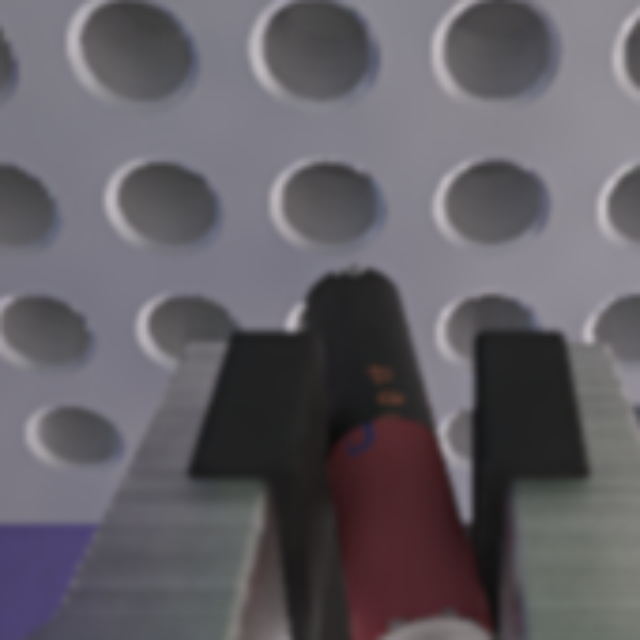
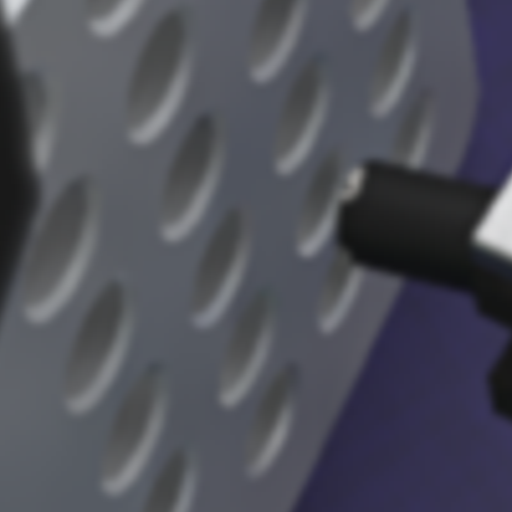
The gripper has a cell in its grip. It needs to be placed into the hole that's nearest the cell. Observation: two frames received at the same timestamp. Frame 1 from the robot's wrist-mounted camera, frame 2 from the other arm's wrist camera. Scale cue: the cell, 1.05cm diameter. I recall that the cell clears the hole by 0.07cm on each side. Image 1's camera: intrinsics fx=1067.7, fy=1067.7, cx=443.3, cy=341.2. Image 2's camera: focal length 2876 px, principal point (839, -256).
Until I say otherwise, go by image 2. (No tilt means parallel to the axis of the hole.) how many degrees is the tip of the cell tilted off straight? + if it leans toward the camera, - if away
-10°
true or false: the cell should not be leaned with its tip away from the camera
true
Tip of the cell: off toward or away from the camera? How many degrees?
Away, 10°
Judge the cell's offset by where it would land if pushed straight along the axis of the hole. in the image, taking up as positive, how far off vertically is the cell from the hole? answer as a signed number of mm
+1.6 mm
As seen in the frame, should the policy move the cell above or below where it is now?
Below
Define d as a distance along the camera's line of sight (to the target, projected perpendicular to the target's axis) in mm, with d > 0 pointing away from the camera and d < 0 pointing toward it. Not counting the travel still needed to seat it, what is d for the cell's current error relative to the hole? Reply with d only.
-3.6
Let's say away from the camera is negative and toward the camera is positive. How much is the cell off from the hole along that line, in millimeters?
+3.6 mm
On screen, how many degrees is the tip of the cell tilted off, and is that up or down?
4°, down
